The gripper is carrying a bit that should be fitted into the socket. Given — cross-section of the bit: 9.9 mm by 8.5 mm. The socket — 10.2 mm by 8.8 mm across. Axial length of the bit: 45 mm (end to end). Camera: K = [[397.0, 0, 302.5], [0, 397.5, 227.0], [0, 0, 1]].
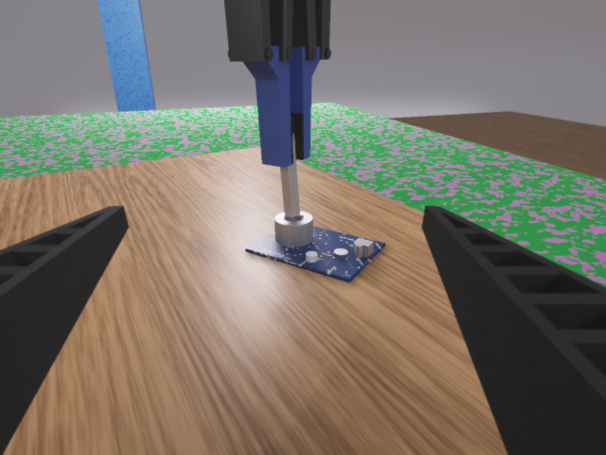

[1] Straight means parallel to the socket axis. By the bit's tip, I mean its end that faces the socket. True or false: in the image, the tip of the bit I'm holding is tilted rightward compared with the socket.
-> True
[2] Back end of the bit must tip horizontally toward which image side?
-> Right
